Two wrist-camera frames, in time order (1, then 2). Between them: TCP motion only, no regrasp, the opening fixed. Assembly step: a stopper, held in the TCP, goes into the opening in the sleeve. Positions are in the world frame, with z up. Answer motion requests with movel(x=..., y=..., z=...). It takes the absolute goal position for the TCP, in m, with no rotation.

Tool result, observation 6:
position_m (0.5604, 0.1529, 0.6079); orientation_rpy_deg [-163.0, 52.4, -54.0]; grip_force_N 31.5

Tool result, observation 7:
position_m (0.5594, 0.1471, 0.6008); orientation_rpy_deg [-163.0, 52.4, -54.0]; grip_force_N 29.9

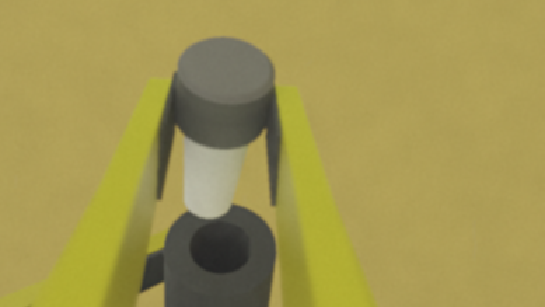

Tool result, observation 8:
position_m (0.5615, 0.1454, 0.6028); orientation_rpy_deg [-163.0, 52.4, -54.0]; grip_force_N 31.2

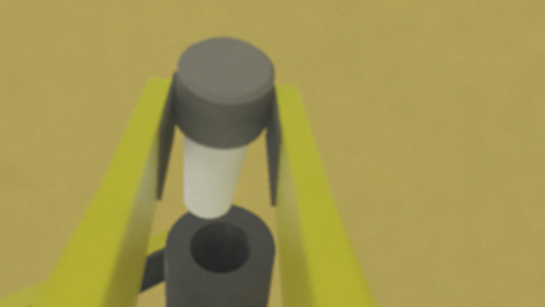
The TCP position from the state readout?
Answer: (0.5615, 0.1454, 0.6028)

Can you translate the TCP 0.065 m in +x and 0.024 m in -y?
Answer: movel(x=0.6265, y=0.1214, z=0.6028)

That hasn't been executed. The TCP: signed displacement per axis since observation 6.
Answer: (0.0011, -0.0075, -0.0051)
